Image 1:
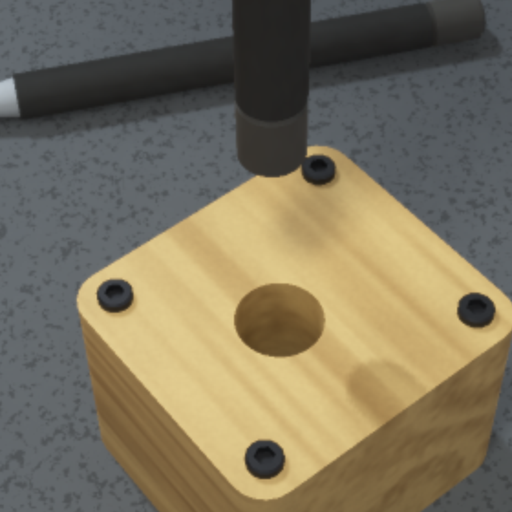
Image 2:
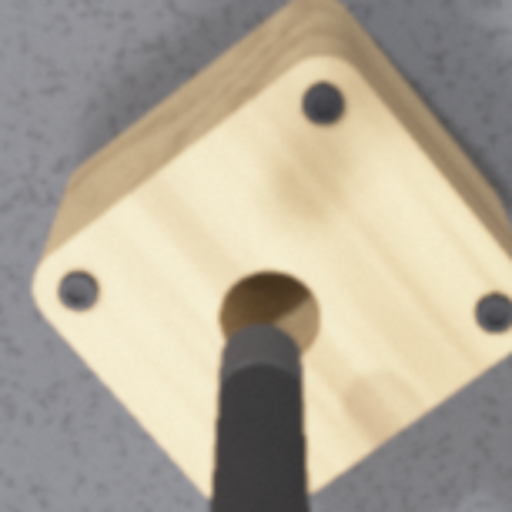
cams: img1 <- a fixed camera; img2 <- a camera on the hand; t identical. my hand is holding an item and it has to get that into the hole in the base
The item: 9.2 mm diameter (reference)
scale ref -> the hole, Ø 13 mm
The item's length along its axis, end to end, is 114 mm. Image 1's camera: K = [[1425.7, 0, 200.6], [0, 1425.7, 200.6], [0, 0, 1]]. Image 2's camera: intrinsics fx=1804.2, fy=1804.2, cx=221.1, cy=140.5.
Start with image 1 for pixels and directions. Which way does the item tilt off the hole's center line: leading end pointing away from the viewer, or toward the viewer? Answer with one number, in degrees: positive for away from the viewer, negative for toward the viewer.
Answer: 0
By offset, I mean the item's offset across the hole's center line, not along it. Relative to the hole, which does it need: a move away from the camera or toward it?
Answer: toward
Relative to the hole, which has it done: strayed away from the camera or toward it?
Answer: away
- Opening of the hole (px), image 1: [279, 319]
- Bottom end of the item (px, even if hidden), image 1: [271, 156]
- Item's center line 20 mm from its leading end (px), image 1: [271, 44]
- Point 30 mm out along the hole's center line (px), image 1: [280, 180]
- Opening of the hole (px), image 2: [269, 318]
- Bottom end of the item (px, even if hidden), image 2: [261, 359]
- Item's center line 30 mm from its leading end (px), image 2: [260, 490]
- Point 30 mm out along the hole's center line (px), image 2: [270, 423]
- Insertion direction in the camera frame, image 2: [0.02, -0.29, 0.96]
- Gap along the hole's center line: 27.5 mm
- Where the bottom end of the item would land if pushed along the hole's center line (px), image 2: [261, 270]
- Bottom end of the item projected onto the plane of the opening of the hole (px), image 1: [272, 283]
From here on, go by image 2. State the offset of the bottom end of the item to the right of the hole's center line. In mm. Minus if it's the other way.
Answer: -1.0
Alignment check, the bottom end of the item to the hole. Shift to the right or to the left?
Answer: Right
